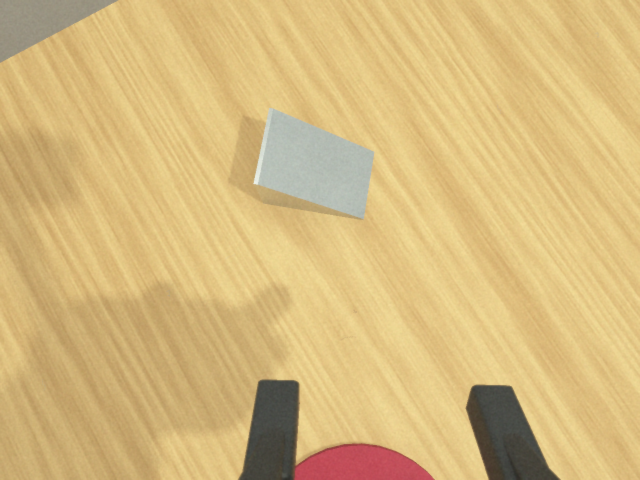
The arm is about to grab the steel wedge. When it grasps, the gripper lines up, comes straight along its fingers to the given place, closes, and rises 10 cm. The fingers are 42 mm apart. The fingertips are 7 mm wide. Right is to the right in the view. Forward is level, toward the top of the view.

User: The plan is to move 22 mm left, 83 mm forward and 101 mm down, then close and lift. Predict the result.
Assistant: A finger hits the steel wedge on the way in.
